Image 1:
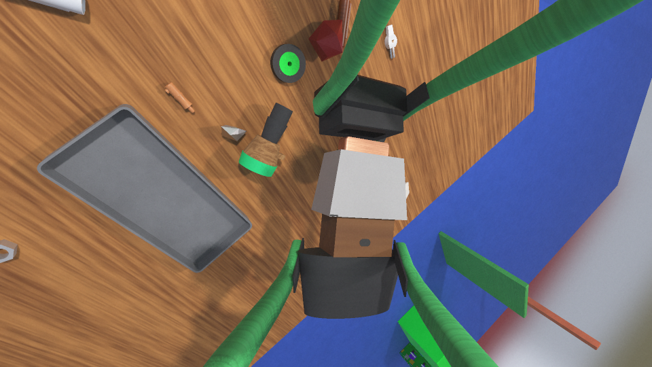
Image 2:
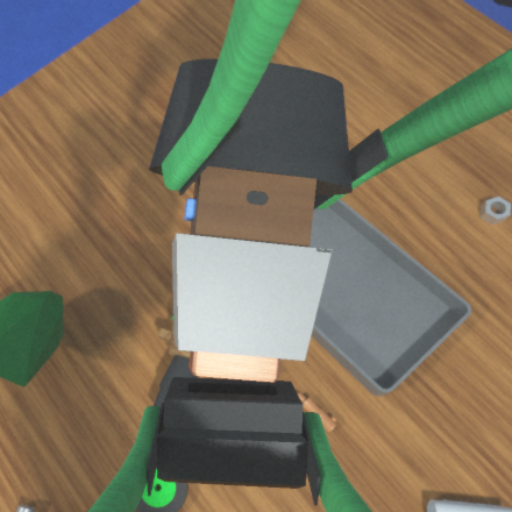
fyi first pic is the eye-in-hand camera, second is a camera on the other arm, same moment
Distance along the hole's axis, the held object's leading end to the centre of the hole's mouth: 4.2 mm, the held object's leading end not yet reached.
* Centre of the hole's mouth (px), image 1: (361, 133)
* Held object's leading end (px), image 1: (364, 141)
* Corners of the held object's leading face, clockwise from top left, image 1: (339, 138), (346, 136), (389, 143), (380, 145)
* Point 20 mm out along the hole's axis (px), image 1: (362, 173)
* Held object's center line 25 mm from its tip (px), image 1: (359, 191)
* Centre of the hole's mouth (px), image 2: (232, 388)
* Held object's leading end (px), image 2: (232, 376)
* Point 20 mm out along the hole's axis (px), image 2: (234, 319)
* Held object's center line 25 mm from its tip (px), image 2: (241, 287)
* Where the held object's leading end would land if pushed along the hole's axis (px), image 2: (232, 390)
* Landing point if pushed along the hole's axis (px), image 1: (364, 132)
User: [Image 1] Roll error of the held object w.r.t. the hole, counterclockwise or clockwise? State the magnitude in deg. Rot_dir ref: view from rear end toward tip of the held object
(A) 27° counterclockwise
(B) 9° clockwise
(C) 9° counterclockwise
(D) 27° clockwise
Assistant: C
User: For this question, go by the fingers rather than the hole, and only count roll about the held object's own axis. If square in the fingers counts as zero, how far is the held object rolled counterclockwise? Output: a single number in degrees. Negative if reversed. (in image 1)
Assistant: -25
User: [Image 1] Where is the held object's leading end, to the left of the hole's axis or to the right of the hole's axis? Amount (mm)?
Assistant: 1.3 mm right
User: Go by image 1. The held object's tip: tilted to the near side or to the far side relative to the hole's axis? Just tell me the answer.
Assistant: Near side
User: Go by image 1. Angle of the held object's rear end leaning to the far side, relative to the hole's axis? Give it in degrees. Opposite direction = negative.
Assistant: 2
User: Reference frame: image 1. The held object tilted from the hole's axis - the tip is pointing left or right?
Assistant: Right
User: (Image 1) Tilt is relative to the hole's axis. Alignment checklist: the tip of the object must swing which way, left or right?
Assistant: left
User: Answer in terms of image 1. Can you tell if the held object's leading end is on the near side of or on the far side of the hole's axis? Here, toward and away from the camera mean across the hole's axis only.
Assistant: Near side
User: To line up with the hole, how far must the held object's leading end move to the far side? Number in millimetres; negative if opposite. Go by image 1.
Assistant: 1.7
